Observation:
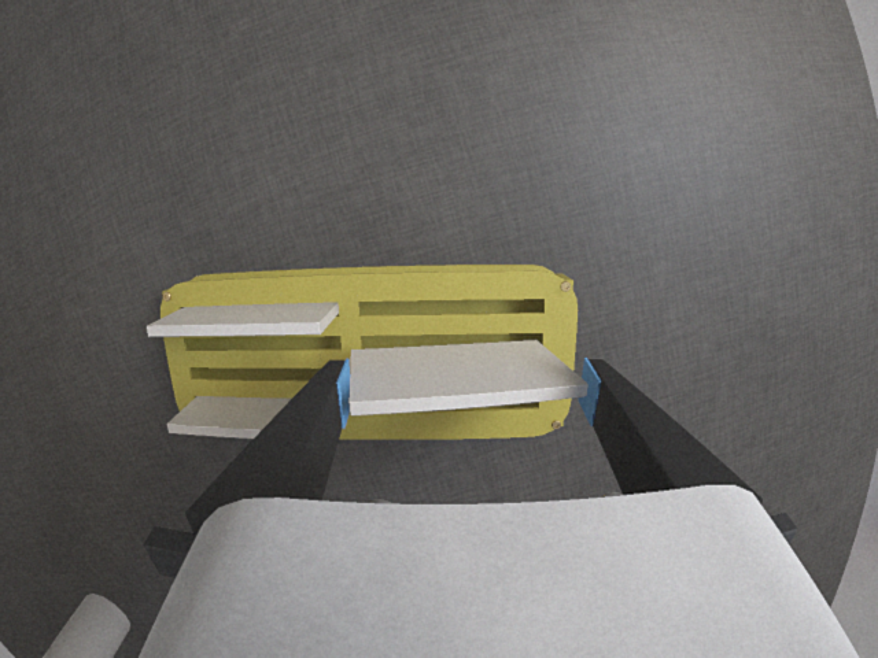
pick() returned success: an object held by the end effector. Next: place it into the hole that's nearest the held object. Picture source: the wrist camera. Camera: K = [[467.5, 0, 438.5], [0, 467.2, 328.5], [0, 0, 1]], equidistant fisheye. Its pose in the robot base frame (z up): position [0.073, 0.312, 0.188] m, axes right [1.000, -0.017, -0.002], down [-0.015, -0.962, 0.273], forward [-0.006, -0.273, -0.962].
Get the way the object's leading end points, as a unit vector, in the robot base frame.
[-0.17, 0.01, -0.99]
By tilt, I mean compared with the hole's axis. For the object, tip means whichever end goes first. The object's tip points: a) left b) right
a
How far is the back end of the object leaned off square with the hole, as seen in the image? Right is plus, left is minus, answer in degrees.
10°
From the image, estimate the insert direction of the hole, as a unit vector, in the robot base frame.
[0.00, 0.00, -1.00]
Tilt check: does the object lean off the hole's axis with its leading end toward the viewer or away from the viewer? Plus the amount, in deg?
Toward, 1 degree
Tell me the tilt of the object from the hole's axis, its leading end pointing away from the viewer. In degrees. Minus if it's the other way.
-1
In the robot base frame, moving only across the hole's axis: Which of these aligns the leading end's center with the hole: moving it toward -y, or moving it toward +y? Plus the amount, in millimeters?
+y, 0.4 mm
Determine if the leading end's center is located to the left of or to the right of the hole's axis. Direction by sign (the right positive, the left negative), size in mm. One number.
-2.2
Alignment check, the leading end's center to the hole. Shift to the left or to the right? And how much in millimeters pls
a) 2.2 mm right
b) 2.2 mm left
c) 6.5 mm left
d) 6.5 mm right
a
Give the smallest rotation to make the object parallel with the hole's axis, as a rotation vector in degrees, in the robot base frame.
[0, -10, 0]
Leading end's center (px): (446, 350)
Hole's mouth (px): (452, 341)
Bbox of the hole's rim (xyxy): [360, 332, 543, 349]
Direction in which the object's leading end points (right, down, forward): [-0.17, -0.27, 0.95]
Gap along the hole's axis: 9.2 mm
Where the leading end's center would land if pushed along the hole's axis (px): (446, 342)
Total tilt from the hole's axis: 10 degrees
